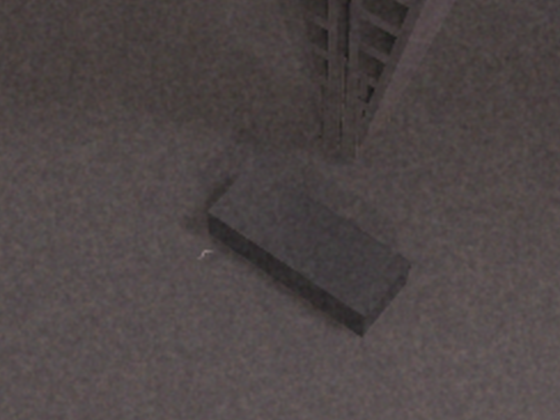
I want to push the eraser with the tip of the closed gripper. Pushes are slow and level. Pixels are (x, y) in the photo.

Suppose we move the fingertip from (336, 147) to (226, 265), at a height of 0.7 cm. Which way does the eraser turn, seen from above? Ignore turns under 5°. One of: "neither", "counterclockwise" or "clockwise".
counterclockwise
